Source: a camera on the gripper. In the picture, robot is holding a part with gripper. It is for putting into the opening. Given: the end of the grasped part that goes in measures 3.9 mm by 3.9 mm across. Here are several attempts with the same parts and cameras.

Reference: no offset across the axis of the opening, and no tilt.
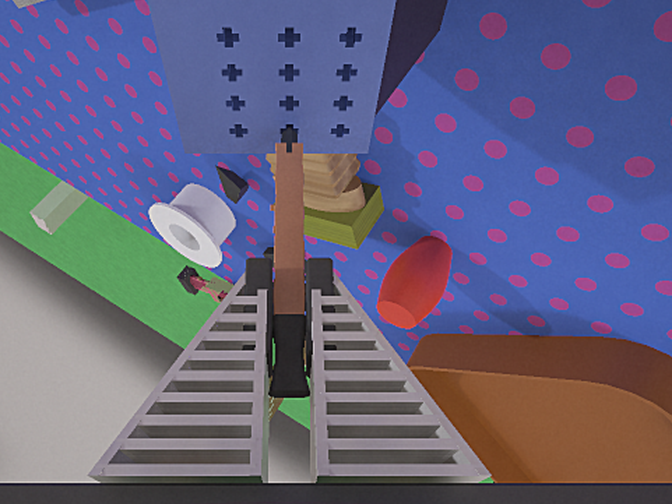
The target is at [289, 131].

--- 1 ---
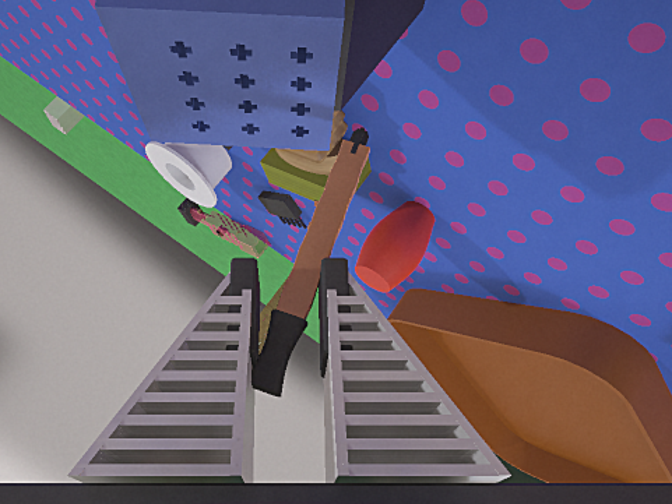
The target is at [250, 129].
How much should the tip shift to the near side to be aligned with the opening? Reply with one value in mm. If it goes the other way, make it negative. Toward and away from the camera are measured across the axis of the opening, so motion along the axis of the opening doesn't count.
-6
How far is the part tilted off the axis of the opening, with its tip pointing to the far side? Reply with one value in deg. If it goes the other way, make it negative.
4.9
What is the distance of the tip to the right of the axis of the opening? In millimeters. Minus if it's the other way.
27
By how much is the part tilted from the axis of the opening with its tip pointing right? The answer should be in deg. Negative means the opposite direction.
16.3
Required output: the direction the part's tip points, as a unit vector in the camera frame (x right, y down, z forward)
[0.34, -0.87, 0.36]

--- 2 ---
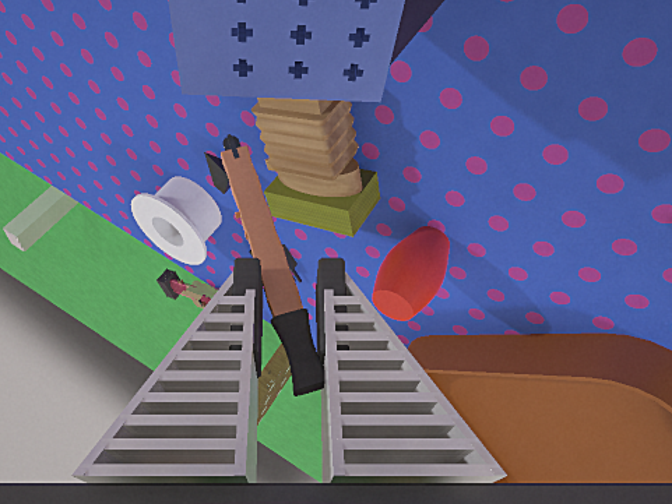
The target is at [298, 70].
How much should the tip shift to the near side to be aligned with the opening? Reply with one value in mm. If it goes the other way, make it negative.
16
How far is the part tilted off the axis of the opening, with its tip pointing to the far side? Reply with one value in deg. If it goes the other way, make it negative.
-1.2
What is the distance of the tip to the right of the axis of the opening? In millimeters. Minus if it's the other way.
-15
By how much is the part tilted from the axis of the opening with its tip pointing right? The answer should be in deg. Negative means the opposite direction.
-16.7
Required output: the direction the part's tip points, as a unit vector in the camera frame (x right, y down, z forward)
[-0.29, -0.85, 0.44]
